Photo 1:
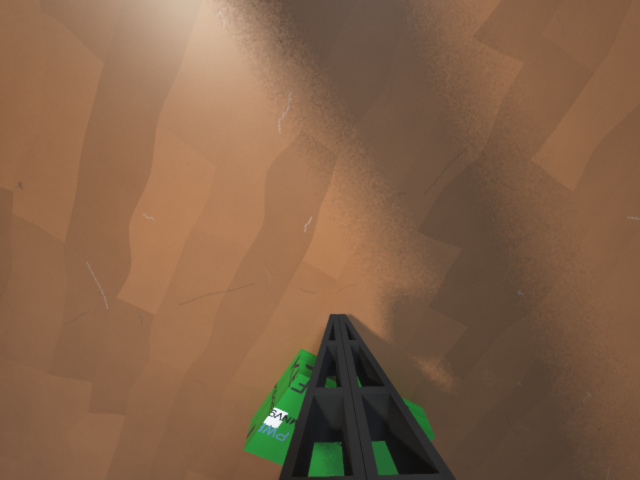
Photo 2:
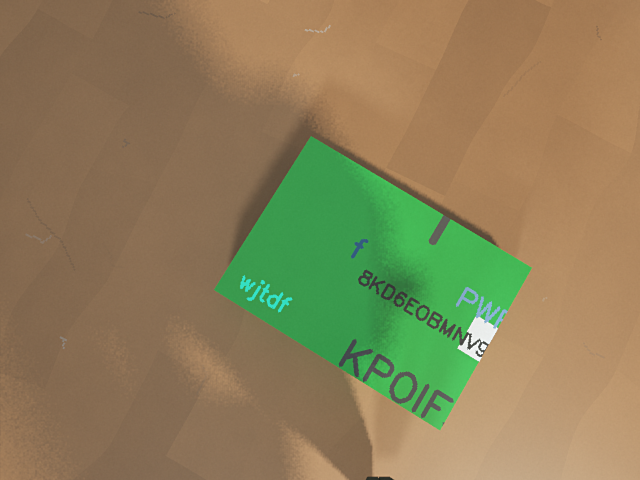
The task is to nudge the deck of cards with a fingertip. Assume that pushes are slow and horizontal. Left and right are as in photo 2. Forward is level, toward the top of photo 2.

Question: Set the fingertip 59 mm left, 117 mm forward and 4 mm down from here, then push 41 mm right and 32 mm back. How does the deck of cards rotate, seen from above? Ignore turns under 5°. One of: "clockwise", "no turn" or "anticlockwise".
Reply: no turn
